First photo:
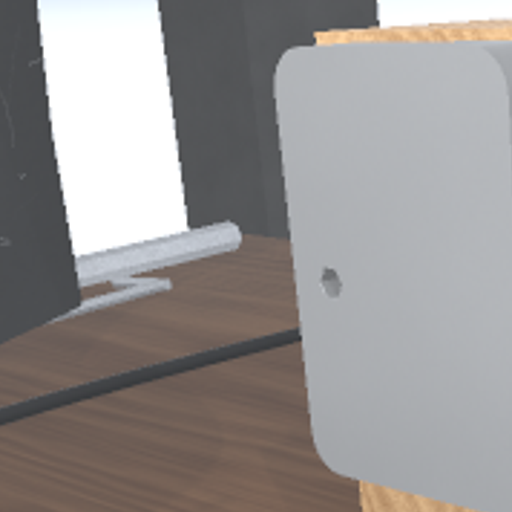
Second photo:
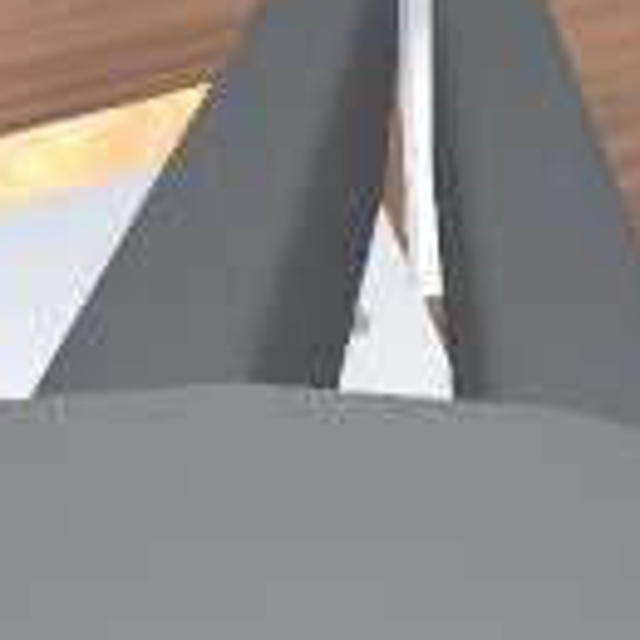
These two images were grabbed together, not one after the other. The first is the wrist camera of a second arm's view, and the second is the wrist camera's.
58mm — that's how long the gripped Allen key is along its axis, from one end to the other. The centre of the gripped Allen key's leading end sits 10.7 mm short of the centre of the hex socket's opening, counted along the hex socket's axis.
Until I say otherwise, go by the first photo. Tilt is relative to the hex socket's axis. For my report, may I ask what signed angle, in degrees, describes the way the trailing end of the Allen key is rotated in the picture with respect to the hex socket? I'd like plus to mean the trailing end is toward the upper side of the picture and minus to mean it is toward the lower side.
-2°

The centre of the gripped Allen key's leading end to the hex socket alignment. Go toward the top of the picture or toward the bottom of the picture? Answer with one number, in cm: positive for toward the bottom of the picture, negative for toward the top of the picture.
0.87

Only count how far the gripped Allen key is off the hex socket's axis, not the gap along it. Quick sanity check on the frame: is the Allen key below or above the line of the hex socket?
Above

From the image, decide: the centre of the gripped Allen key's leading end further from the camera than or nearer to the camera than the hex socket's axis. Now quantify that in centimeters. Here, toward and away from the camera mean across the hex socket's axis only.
0.40 cm further

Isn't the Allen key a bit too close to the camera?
No

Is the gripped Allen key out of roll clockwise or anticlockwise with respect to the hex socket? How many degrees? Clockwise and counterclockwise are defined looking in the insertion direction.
Can't tell exactly from this view: somewhere between 30° clockwise and 3° anticlockwise. I'd look again from closer, or from another side.
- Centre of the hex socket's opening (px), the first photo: x=330, y=283
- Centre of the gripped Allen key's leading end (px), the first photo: x=234, y=234
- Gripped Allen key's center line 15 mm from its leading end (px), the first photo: x=137, y=257
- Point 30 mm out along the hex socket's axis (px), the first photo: x=142, y=326
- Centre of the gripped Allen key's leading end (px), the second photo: x=428, y=285
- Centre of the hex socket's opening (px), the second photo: x=350, y=320
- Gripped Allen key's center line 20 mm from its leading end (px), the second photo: x=423, y=119
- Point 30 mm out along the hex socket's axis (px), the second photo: x=339, y=89
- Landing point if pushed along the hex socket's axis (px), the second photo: x=430, y=363
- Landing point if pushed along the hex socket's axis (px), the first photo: x=297, y=223

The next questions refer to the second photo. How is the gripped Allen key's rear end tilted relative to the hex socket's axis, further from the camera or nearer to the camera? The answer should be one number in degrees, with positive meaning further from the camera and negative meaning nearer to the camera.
2

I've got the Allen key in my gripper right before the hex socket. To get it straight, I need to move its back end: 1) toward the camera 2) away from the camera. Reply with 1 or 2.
1

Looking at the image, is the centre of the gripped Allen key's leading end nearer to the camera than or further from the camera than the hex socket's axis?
Nearer

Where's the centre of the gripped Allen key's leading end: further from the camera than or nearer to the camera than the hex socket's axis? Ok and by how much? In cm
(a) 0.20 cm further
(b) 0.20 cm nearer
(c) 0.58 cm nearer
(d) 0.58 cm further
c
